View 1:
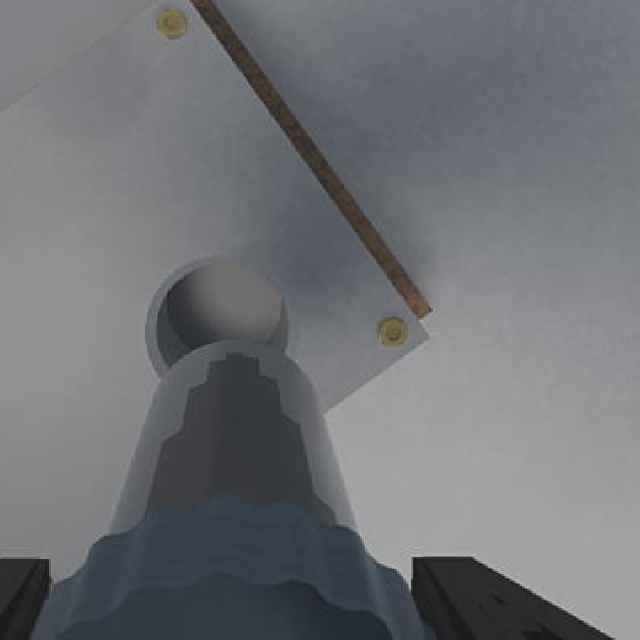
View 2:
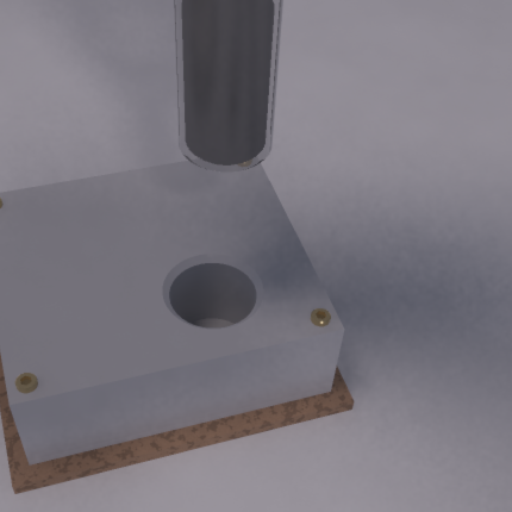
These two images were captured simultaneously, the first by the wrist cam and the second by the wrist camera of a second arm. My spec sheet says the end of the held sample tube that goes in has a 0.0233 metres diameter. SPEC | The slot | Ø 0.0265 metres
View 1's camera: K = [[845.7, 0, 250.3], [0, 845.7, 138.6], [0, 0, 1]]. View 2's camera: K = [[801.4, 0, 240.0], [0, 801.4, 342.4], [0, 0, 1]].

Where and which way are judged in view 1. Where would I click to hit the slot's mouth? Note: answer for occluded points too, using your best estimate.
[222, 332]

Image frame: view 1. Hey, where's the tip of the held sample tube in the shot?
[235, 425]

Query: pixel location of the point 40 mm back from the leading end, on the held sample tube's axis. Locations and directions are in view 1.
[233, 587]

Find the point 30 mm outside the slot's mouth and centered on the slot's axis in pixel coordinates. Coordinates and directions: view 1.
[220, 375]

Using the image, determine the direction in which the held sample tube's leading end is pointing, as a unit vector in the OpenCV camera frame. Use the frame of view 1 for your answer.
[-0.01, -0.01, 1.00]

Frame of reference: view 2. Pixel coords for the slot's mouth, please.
[213, 290]

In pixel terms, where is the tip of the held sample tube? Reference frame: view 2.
[225, 144]

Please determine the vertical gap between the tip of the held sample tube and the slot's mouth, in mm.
54.3 mm

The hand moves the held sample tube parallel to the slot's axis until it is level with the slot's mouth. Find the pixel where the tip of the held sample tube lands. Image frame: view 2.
[221, 291]

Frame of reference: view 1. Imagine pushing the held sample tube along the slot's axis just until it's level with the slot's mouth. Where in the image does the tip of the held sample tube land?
[235, 330]

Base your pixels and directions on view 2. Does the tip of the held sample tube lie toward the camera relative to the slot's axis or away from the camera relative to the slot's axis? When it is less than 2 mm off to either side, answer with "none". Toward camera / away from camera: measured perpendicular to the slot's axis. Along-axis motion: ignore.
none

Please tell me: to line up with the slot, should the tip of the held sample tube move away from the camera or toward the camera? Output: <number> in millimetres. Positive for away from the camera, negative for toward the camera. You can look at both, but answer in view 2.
+0.5

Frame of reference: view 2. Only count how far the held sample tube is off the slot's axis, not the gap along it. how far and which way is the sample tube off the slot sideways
2.4 mm right

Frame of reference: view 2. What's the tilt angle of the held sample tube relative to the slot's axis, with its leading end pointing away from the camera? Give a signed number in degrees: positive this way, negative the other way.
0

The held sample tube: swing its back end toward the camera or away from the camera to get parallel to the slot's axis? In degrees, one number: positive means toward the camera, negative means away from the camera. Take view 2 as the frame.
0

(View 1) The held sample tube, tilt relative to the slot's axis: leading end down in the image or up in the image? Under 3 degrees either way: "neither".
neither
